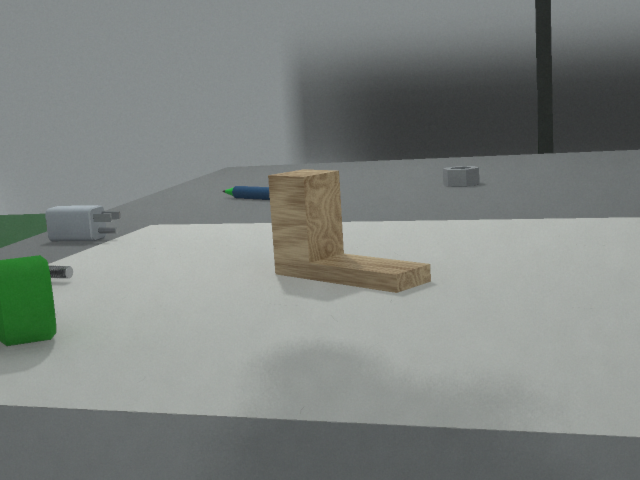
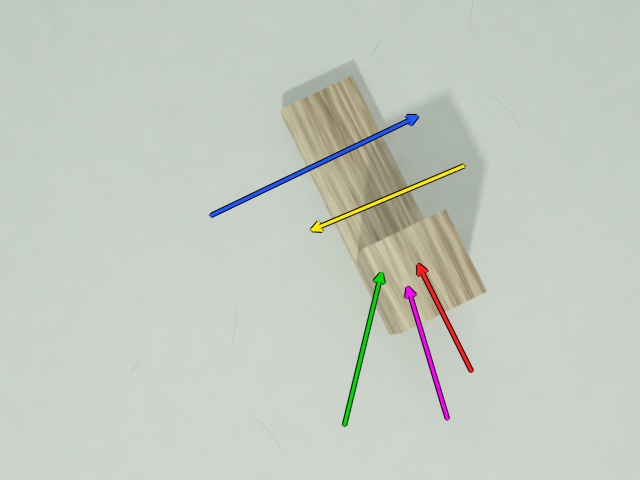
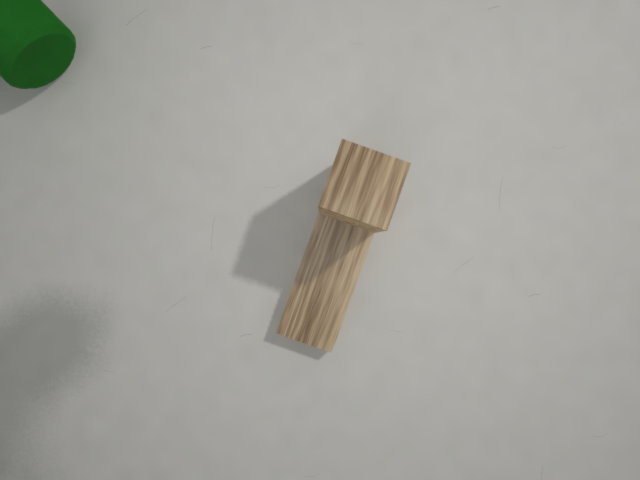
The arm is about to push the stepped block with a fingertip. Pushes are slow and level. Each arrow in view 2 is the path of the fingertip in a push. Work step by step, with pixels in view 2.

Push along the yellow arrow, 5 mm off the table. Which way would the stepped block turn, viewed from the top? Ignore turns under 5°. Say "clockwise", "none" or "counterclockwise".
Center of mass: (397, 246)
Path: (463, 166) to (312, 229)
Looking along the push, its line passes 20 mm right of the center of mass.
Pushing on the right turns it counterclockwise.
Answer: counterclockwise
